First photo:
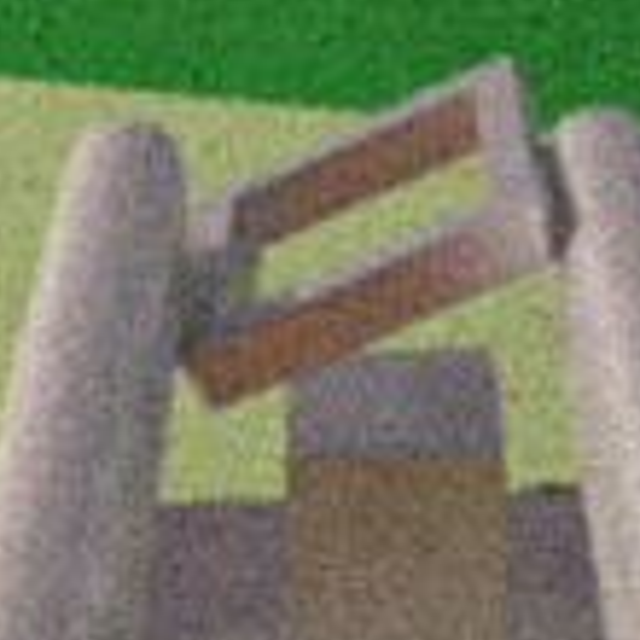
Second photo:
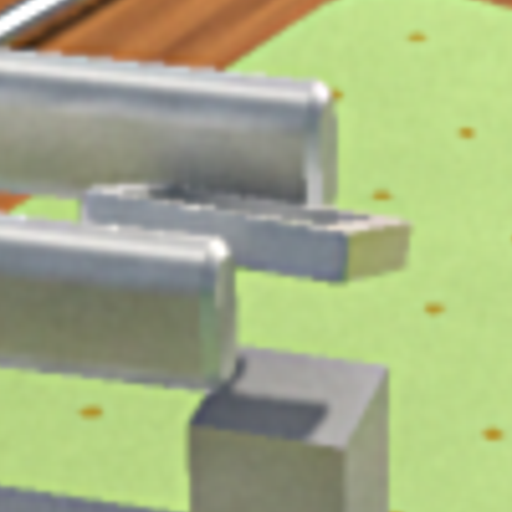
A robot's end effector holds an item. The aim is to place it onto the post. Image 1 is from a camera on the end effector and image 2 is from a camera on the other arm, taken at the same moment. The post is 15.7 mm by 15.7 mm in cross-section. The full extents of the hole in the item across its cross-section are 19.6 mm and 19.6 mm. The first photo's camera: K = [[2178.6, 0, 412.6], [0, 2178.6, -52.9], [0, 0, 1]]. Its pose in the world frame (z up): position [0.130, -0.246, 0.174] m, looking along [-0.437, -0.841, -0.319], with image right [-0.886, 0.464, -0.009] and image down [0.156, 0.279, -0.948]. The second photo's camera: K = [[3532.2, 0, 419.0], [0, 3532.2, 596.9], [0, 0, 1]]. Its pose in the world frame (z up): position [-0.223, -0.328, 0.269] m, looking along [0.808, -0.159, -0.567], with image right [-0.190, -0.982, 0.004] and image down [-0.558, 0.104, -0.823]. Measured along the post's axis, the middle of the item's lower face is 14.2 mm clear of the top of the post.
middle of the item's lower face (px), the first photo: [382, 253]
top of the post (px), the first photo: [393, 401]
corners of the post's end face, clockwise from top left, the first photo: [289, 350], [493, 346], [507, 456], [283, 461]
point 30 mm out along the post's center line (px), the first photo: [388, 18]
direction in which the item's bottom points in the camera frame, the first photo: [0.44, 0.86, 0.28]
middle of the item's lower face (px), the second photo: [245, 256]
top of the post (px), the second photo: [288, 394]
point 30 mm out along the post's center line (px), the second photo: [283, 115]
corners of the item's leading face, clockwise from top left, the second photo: [72, 241], [156, 229], [408, 270], [342, 285]
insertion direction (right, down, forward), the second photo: [0.00, 0.82, 0.57]
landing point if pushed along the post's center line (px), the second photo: [248, 384]
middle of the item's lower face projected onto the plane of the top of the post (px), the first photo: [384, 432]
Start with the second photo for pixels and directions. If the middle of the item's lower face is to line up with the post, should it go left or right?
right
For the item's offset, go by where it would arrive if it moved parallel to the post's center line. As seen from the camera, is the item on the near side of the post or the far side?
far
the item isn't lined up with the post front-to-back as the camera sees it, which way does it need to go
forward, toward the camera
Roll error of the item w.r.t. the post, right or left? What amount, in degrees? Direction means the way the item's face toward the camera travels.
0 degrees
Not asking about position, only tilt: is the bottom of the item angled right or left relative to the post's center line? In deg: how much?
9 degrees left
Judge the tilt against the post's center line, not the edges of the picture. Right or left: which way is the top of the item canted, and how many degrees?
Right, 9 degrees
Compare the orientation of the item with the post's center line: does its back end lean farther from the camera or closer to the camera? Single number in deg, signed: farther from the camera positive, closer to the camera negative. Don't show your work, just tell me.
24
